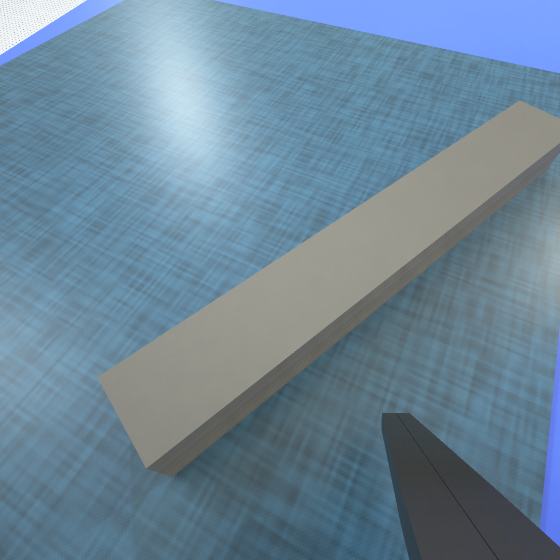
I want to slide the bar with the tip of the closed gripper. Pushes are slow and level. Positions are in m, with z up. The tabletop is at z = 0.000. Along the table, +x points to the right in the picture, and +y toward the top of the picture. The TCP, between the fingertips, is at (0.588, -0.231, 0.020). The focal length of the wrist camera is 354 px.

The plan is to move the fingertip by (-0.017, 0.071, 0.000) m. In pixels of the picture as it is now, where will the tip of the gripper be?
(323, 240)

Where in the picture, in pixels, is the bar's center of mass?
(387, 243)

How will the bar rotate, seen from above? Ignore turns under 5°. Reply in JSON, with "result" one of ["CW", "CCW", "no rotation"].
{"result": "CW"}

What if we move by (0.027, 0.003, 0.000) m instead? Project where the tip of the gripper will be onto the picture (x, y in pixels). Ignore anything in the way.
(479, 409)

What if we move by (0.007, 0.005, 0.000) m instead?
(414, 402)

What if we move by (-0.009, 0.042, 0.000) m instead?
(350, 300)

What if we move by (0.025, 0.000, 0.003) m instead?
(483, 416)

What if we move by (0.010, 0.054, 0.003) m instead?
(397, 269)
